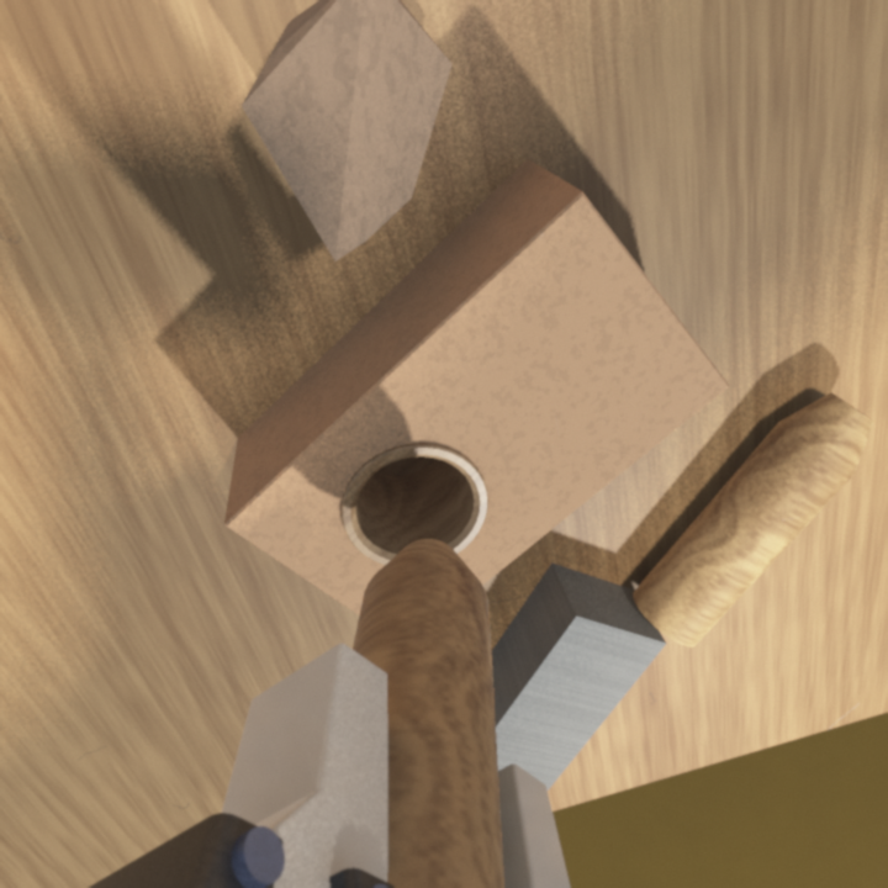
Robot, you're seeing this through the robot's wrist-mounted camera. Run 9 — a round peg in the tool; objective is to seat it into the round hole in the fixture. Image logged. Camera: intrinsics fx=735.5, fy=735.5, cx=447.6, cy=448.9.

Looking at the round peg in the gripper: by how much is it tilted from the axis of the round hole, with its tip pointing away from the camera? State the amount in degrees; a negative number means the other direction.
+8

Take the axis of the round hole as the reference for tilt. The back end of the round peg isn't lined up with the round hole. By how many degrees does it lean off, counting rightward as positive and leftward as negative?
-9°

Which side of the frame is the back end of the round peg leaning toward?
Left

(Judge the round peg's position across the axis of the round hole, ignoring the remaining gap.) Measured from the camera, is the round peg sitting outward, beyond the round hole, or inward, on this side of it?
Outward

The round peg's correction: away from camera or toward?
Toward the camera.
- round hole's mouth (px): (416, 510)
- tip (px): (428, 566)
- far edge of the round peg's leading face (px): (434, 592)
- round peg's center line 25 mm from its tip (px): (423, 642)
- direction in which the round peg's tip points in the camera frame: [0.02, -0.41, 0.91]
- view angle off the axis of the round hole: 35°
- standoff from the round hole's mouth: 12.7 mm
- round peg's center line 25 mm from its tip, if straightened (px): (448, 651)
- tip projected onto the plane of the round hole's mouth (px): (420, 531)
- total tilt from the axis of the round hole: 12°
